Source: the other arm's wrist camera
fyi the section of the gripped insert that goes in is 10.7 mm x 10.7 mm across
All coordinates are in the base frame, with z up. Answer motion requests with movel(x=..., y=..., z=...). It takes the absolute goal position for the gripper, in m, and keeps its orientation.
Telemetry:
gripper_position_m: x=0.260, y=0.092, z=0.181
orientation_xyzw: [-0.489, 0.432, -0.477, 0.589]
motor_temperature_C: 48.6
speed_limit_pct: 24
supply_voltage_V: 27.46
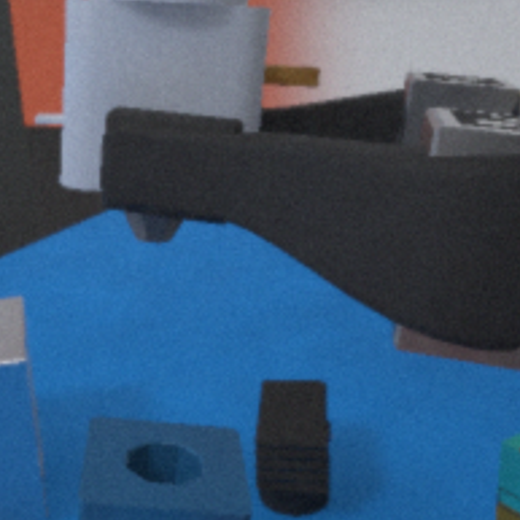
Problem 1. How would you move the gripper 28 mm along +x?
movel(x=0.288, y=0.092, z=0.181)
